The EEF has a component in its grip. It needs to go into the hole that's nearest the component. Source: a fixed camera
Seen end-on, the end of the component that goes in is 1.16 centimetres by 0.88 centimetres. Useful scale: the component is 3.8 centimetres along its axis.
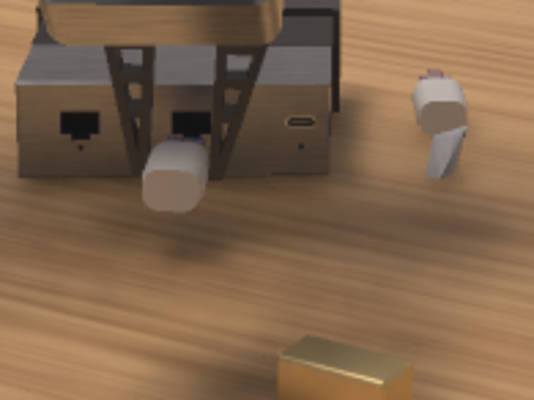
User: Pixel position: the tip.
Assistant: (185, 146)
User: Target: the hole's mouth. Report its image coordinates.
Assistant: (191, 122)
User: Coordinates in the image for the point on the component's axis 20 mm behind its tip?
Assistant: (178, 168)
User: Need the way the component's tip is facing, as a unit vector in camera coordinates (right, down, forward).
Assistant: [-0.09, -0.23, 0.97]
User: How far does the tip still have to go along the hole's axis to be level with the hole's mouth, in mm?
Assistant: Hard to tell at this size: about 0 to 58 mm. A closer look would help.
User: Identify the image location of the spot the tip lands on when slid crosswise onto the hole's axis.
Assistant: (185, 149)
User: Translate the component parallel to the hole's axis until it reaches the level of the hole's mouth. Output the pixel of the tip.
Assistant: (191, 119)
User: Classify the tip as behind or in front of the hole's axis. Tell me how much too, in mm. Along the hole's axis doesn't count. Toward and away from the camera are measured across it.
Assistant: 1 mm in front
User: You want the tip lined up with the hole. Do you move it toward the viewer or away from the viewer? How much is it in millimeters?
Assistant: 1 mm away
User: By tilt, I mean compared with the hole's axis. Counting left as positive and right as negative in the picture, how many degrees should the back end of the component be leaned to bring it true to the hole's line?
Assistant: -2.6°
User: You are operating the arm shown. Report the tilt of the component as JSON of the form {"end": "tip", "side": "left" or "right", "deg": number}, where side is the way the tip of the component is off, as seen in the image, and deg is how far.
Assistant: {"end": "tip", "side": "right", "deg": 2.6}
